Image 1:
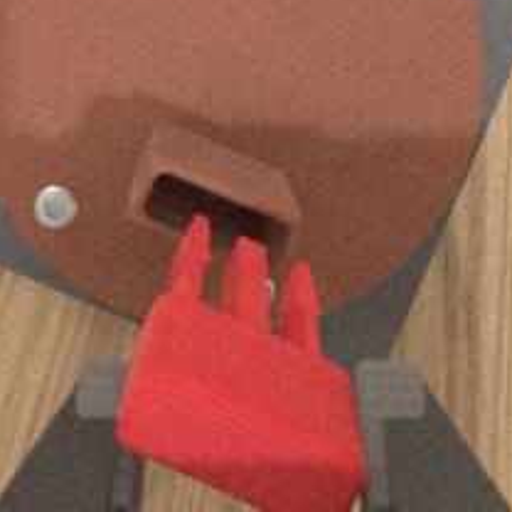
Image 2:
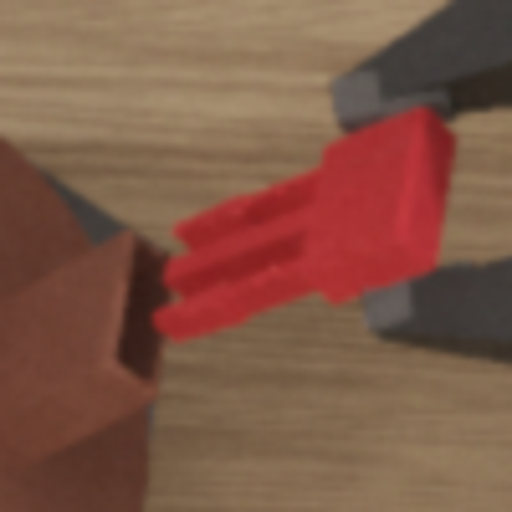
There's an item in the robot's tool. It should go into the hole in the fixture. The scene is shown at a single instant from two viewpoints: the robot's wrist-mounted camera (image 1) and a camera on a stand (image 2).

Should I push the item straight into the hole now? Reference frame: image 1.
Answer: No. Swing the item's tail end 5.4° to the right and 4.1° nearer to the camera, pivoting on its leading end. Shift the item 2.8 mm to the left and 4.9 mm nearer to the camera. Then push it straight in.
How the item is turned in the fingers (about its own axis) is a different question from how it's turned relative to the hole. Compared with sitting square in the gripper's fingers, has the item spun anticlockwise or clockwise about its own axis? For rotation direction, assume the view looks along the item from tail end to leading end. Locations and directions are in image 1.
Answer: Clockwise
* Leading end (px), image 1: [244, 257]
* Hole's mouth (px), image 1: [216, 220]
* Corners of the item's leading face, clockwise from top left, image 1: [196, 213], [309, 266], [292, 300], [180, 248]
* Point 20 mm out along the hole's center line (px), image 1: [224, 269]
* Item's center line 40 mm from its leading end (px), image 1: [242, 433]
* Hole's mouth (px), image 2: [144, 312]
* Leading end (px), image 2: [176, 283]
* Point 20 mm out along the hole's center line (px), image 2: [245, 256]
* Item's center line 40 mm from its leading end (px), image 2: [408, 194]
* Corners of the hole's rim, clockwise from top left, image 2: [136, 239], [173, 264], [152, 386], [114, 361]
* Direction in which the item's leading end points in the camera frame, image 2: [-0.73, 0.29, 0.62]
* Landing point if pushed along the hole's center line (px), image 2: [162, 290]
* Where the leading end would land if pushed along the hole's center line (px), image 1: [243, 251]
